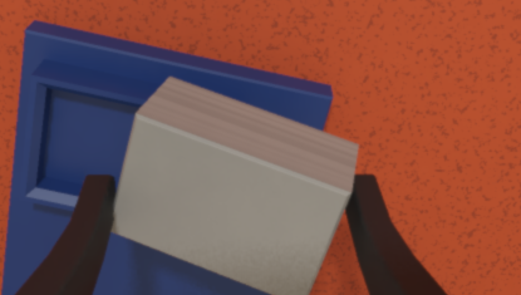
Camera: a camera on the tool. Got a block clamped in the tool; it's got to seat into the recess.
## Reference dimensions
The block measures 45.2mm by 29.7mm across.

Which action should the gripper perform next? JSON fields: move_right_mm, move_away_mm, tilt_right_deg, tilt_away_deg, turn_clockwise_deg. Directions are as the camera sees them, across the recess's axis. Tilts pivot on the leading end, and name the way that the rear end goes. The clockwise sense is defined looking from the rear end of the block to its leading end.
{"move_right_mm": -28.8, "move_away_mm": 14.7, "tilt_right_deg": 11, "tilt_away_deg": 1, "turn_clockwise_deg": -3}
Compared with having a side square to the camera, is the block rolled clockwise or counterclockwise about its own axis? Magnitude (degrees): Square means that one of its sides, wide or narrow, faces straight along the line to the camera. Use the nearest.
counterclockwise, 6.1°
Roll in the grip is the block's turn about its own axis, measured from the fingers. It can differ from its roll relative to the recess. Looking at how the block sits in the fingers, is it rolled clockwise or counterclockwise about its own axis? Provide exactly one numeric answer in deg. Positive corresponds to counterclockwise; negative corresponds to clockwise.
-16.0
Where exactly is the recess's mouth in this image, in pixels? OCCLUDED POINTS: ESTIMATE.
(125, 161)
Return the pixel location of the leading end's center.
(245, 163)
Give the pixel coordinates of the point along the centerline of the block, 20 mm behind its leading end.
(225, 206)
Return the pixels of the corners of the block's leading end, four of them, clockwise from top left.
(172, 78), (355, 144), (314, 243), (146, 180)
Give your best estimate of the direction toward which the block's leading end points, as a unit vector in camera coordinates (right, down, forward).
[0.24, -0.36, 0.90]
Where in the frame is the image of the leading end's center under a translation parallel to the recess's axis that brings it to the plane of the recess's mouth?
(247, 138)
